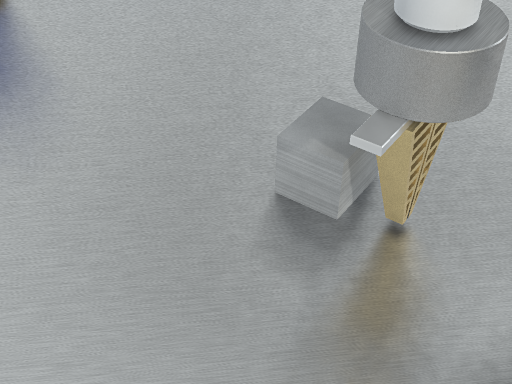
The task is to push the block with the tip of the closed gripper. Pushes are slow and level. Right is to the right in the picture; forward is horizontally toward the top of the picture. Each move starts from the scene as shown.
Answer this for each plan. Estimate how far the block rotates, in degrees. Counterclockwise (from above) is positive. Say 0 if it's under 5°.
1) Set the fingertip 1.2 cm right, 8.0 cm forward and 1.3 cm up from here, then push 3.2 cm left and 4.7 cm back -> -30
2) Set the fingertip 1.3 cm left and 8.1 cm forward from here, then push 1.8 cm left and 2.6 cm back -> 0
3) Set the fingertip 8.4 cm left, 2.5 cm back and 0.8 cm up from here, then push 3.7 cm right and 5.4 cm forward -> 0
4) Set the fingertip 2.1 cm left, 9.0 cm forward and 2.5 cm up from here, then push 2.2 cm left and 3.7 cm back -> 7
